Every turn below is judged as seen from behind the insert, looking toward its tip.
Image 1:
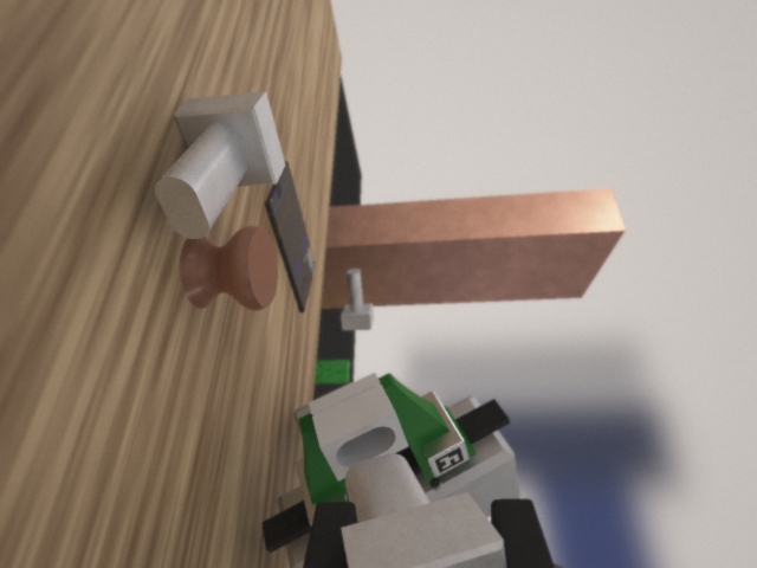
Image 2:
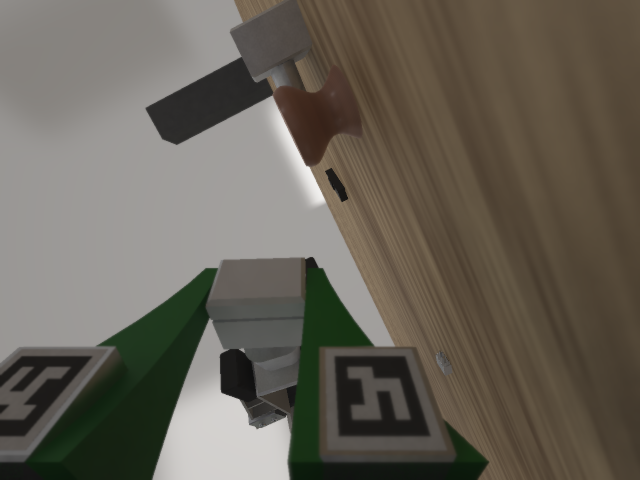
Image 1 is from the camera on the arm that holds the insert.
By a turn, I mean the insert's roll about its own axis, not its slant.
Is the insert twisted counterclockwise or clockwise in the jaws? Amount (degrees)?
counterclockwise, 5°
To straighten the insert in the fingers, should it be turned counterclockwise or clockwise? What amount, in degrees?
clockwise, 5°
